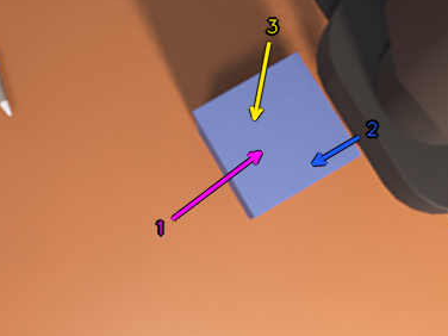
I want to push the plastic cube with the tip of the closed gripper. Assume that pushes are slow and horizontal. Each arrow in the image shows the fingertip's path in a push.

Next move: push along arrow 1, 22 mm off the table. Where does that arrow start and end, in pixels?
From [173, 218] to [260, 153]

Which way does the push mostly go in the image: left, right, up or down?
right

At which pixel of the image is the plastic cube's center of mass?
[271, 142]

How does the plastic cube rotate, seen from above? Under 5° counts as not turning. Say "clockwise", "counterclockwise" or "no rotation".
no rotation
